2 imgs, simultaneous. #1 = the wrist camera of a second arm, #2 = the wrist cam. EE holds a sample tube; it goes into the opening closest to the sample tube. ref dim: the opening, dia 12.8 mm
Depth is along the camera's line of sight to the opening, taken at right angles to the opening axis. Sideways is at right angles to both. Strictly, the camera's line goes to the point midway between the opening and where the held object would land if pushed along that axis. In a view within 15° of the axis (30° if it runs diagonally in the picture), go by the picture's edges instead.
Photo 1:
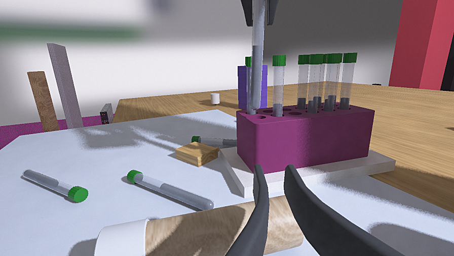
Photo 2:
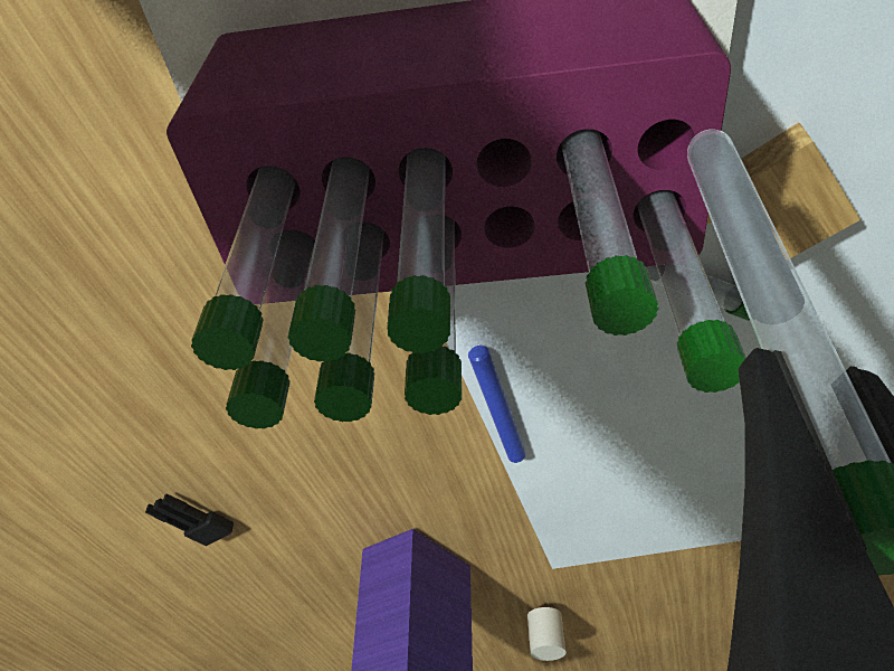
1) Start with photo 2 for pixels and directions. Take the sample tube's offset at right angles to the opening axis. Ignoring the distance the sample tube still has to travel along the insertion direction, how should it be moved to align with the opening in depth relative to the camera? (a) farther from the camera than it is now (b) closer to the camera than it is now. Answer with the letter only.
a
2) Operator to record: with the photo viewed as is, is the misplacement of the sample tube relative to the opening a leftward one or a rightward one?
Rightward
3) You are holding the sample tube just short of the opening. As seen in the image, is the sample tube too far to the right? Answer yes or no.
Yes
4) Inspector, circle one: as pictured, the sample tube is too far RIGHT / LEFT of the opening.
Right
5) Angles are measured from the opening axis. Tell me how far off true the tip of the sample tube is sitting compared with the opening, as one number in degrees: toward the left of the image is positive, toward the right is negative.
-2°
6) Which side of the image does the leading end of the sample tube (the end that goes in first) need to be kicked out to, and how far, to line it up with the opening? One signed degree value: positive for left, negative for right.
2°
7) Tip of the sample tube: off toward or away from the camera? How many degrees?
Away, 2°
